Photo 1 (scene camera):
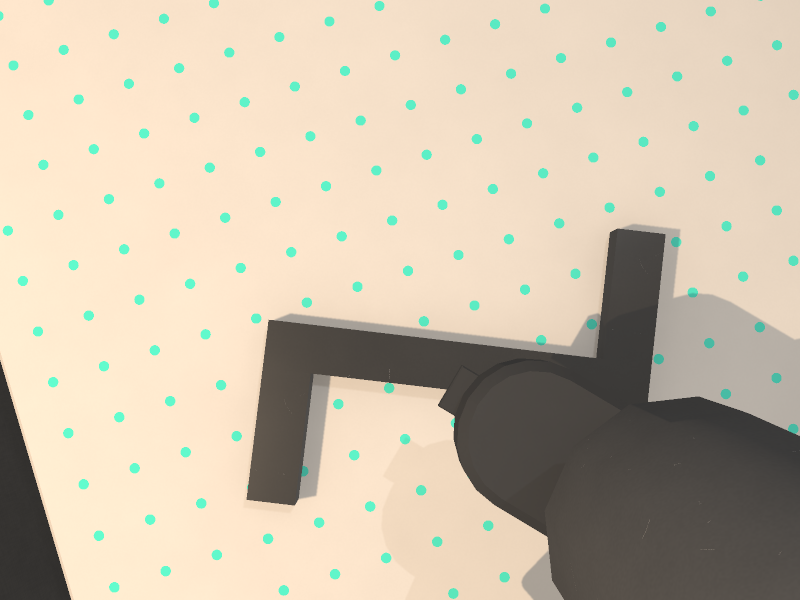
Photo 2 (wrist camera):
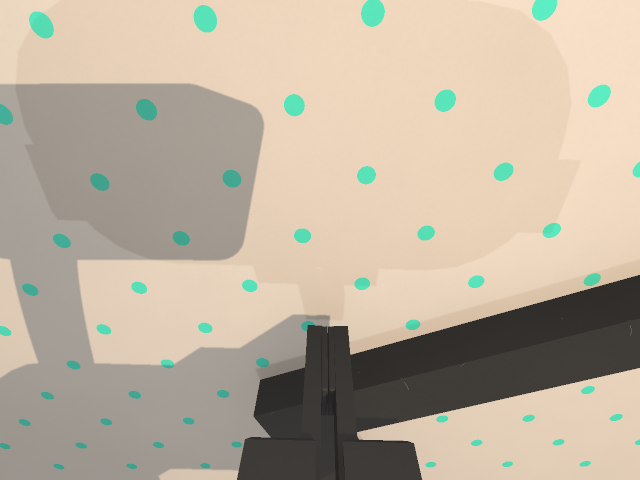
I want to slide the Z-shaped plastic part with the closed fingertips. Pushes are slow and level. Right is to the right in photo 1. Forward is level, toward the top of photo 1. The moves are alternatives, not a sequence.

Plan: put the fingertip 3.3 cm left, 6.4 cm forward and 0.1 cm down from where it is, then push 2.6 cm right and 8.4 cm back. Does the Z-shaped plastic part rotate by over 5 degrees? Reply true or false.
true

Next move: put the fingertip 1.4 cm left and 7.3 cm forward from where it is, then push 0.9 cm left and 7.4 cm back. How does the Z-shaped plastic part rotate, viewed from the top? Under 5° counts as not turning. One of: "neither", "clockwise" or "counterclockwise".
clockwise

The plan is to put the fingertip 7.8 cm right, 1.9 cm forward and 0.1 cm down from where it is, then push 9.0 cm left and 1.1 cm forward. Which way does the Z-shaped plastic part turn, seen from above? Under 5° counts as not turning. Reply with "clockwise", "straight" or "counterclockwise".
straight

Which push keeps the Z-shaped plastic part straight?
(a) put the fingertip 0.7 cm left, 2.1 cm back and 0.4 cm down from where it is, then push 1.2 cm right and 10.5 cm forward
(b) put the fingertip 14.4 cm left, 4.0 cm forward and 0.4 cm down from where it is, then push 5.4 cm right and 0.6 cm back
(b)
